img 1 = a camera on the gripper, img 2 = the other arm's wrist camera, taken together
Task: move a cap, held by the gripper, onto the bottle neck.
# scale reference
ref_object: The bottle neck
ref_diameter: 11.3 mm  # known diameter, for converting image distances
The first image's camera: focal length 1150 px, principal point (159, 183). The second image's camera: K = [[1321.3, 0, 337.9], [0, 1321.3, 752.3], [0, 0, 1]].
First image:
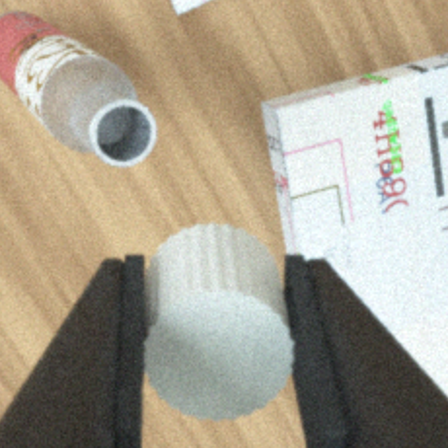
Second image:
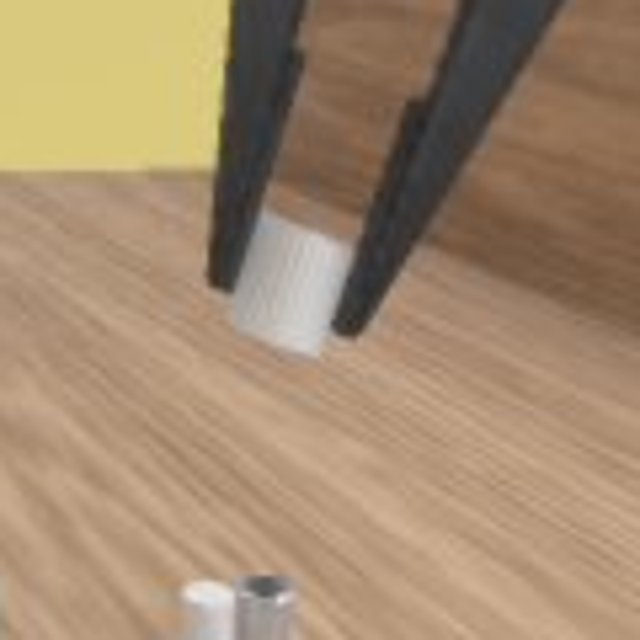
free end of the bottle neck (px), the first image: (123, 133)
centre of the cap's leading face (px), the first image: (212, 284)
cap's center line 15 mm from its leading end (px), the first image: (217, 343)
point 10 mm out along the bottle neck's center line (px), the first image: (139, 146)
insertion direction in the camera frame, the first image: [-0.27, -0.24, 0.93]
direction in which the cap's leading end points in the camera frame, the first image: [0.00, -0.39, 0.92]
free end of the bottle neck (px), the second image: (264, 586)
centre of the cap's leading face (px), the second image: (273, 336)
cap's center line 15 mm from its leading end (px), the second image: (301, 249)
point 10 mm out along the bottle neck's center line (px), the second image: (267, 535)
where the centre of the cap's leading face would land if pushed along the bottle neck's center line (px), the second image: (262, 560)
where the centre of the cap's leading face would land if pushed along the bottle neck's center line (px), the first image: (131, 201)

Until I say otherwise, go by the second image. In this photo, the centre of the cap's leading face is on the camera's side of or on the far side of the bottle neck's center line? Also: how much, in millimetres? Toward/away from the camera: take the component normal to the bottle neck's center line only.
far side, 11.5 mm

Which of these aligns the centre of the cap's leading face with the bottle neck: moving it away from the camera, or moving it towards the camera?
towards

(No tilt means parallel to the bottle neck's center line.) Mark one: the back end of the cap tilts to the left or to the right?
right

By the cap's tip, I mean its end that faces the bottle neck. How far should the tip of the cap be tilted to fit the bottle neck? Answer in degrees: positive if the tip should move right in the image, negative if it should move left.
+16°

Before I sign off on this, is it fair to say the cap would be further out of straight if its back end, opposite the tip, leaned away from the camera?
Yes

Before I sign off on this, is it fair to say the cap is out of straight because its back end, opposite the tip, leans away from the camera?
Yes

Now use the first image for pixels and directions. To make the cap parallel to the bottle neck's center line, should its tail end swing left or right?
right

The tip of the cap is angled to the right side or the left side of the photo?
It is angled to the right side.
